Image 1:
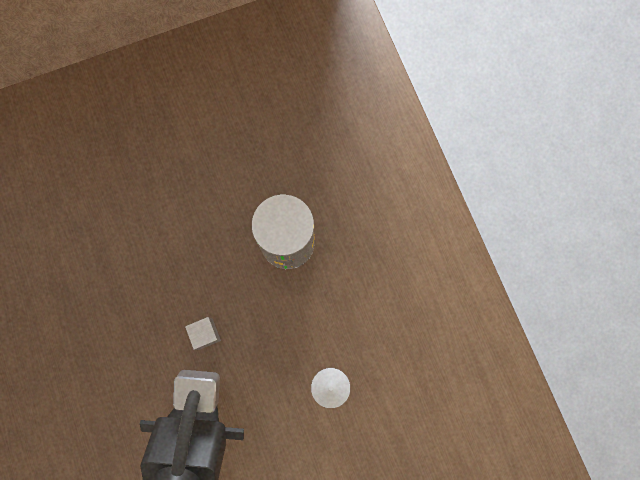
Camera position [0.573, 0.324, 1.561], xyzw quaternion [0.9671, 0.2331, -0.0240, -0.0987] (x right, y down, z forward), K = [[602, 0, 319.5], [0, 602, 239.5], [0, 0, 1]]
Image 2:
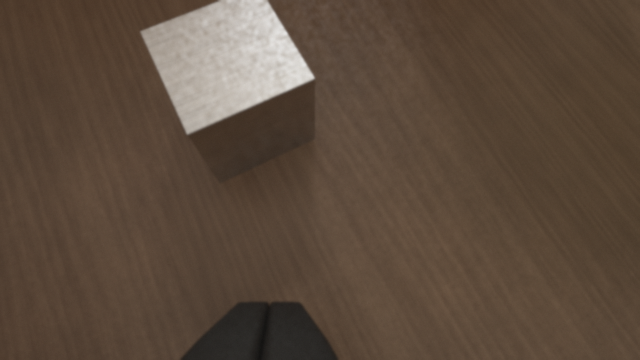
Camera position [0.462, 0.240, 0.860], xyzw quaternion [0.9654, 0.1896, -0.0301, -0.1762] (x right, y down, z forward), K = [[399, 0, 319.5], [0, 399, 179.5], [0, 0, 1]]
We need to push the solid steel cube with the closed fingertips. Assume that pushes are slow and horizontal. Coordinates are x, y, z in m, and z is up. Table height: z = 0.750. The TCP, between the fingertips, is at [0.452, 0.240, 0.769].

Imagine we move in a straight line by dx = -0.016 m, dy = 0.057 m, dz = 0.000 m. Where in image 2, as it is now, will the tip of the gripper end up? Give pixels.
[305, 84]

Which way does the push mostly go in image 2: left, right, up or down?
up

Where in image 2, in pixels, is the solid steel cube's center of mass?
[237, 91]

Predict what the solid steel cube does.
It slides, and turns counterclockwise by about 30° (seen from above).
